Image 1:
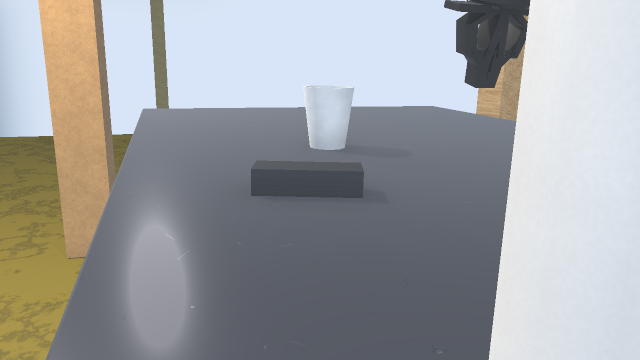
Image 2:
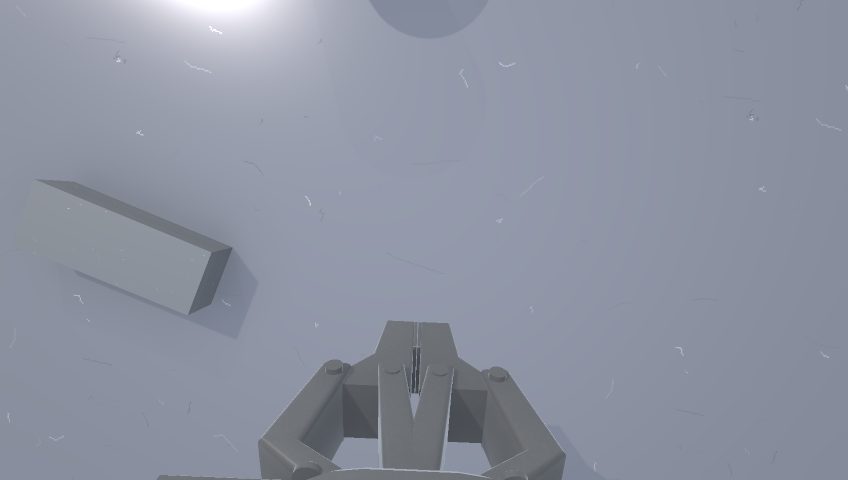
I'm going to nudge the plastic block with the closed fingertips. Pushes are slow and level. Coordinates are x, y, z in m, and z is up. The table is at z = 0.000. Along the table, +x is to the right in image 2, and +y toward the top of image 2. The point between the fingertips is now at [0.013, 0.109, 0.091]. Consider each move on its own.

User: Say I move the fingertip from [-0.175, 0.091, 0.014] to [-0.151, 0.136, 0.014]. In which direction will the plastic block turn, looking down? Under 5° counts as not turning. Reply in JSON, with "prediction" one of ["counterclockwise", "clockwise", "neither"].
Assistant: {"prediction": "clockwise"}

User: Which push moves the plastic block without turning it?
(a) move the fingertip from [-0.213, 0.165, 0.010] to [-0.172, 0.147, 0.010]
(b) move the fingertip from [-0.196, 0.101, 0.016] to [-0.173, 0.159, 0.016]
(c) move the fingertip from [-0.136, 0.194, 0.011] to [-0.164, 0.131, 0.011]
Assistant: (a)

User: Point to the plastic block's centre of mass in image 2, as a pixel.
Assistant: [128, 245]
